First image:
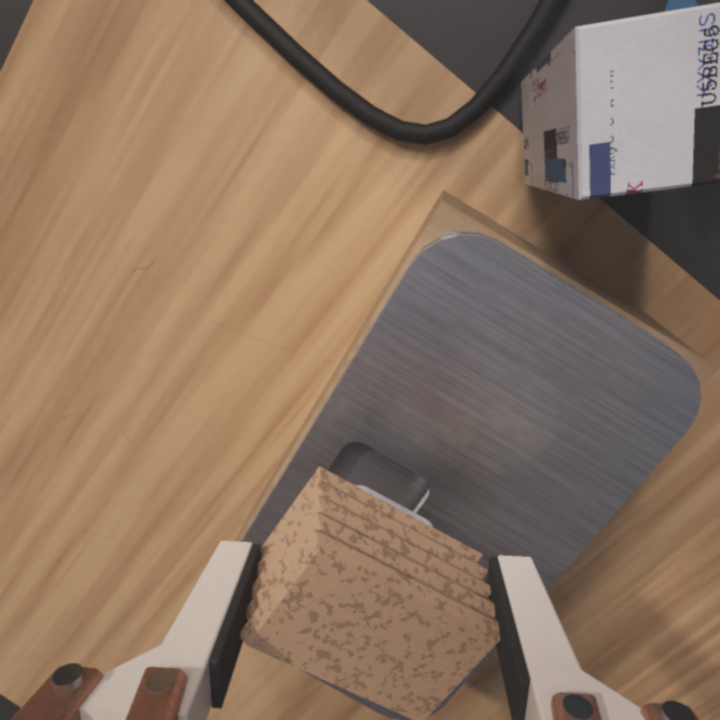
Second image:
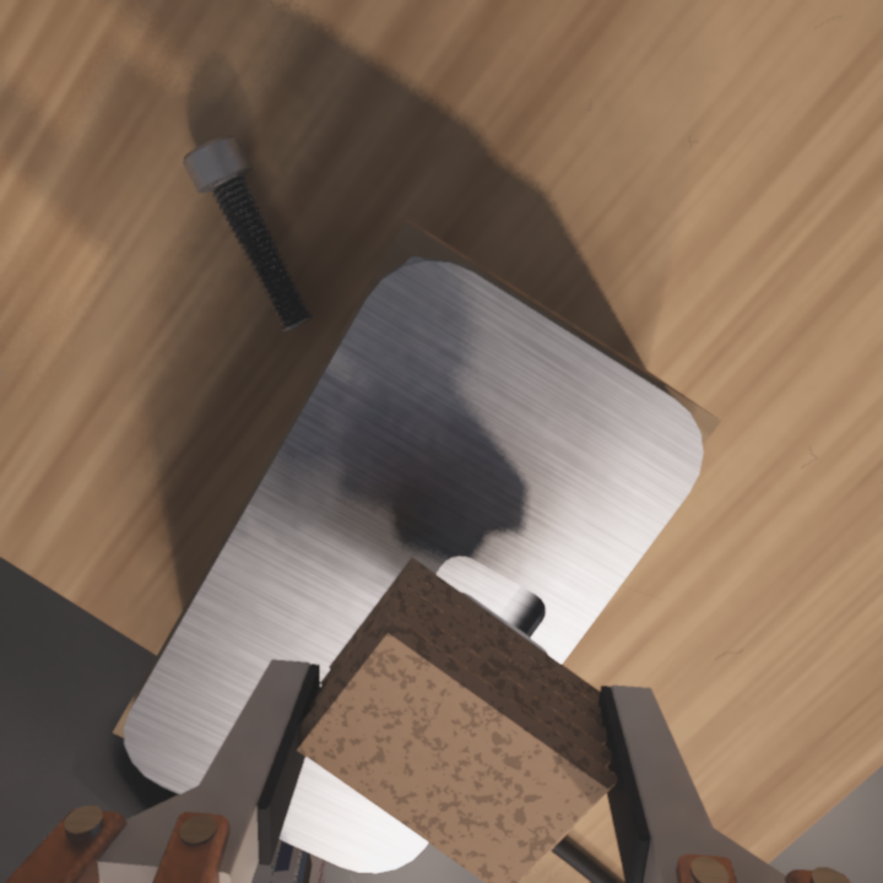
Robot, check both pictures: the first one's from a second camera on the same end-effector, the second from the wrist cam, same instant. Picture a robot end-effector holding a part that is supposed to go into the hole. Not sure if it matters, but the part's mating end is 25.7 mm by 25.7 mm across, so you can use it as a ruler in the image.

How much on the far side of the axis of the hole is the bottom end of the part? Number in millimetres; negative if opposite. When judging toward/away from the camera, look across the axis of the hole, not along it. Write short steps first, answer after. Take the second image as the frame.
The second image: leading end at (469, 663), hole at (472, 623)
The first image: leading end at (367, 538), hole at (368, 496)
Let g be the gap along the axis, d the offset away from the second image's camera, and s the offset to the right in the second image
s ≈ -1.7 mm
In the second image it looks 7.6 mm out along the axis: 0.52 g + 0.86 d + 0.01 s = 7.6
In the first image it looks 9.7 mm out along the axis: 0.53 g - 0.8 d + 0.28 s = 9.7
Solving: g = 17.0 mm, d = -1.4 mm
Answer: -1.4
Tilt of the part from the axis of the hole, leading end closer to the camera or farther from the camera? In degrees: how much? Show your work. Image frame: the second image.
Leading end at (469, 663)
30 mm back along its center line: (449, 761)
If it were straight, that would be at (480, 771)
The difference has a component of 11.2 px closer to the camera
At about 5.15 px/mm, that's 11.2 / 5.15 = 2.2 mm
Its back end leans asin(2.2 / 30) = 4° that way, so its leading end points farther from the camera
Answer: Farther, 4°
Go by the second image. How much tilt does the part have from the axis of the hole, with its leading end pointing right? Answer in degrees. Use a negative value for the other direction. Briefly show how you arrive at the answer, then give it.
Leading end at (469, 663)
30 mm back along its center line: (449, 761)
If it were straight, that would be at (480, 771)
The difference has a component of 29.3 px left
At about 6.22 px/mm, that's 29.3 / 6.22 = 4.7 mm
Its back end leans asin(4.7 / 30) = 9° that way, so its leading end points right
Answer: +9
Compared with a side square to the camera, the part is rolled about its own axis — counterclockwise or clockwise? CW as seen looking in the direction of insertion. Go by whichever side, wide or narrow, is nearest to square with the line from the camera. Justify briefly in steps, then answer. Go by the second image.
Across its leading end, its midline runs from (419, 628) to (518, 698)
Square to the camera, that would run from (409, 650) to (529, 677)
So it's rolled about 25° clockwise
Answer: Clockwise
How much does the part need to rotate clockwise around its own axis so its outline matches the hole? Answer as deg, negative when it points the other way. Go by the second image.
-3
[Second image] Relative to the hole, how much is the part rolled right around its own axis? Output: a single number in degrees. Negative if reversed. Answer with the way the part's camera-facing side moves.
+3
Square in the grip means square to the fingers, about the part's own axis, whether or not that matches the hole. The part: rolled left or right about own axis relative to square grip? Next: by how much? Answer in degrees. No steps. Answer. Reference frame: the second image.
Right, 32°
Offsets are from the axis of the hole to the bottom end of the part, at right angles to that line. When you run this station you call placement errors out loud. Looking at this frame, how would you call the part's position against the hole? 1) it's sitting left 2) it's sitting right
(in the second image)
1
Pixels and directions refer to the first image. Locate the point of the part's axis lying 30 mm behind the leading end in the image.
(374, 635)
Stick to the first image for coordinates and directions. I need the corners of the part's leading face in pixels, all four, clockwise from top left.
(352, 479), (436, 524), (381, 592), (298, 551)
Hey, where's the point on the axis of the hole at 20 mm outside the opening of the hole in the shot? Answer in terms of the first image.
(358, 540)
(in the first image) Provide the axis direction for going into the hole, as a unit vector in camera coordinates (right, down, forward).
[0.13, -0.31, 0.94]
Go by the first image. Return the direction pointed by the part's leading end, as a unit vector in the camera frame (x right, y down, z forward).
[-0.03, -0.36, 0.93]
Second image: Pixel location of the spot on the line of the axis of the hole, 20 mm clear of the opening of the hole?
(479, 677)
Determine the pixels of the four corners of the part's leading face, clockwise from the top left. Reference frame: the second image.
(454, 583), (555, 656), (482, 739), (385, 670)
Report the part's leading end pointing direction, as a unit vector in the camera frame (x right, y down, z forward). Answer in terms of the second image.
[0.14, -0.24, 0.96]
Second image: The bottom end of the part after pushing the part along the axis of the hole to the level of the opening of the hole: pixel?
(464, 618)
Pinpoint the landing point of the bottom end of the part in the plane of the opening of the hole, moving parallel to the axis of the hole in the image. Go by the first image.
(375, 501)
